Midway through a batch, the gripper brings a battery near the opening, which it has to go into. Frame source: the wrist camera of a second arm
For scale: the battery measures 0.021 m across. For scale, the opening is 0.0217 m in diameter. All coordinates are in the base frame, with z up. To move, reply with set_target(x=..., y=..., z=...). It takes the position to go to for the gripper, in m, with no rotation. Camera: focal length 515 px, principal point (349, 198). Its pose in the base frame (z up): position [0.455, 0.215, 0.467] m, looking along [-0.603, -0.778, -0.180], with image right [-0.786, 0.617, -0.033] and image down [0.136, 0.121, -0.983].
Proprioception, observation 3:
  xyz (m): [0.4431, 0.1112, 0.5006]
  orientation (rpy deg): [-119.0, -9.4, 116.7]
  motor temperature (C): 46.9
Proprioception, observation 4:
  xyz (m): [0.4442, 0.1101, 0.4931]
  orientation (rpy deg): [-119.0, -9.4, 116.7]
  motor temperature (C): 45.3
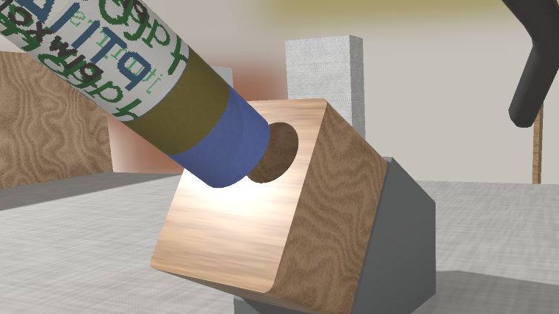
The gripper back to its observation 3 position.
set_target(x=0.4431, y=0.1112, z=0.5006)
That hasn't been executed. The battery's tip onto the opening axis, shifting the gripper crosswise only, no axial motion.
set_target(x=0.4435, y=0.0892, z=0.5056)
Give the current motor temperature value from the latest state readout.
45.3 C
